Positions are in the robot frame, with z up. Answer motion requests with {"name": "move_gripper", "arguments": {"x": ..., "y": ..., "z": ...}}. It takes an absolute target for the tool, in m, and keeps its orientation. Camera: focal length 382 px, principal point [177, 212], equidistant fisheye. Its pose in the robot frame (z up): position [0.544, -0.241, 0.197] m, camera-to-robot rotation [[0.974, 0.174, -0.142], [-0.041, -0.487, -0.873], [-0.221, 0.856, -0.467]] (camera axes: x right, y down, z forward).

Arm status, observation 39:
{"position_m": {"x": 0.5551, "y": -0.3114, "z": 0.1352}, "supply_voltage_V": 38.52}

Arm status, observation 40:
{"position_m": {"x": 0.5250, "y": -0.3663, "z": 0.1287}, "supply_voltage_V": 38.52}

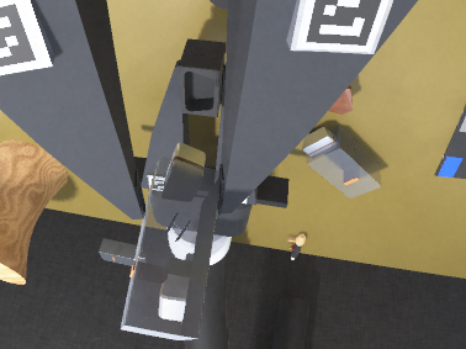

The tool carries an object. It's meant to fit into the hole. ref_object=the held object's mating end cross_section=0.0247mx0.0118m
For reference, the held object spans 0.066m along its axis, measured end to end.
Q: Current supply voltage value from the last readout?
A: 38.52 V
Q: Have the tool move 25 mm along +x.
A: {"name": "move_gripper", "arguments": {"x": 0.5500, "y": -0.3663, "z": 0.1287}}
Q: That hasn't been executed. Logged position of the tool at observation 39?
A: {"x": 0.5551, "y": -0.3114, "z": 0.1352}
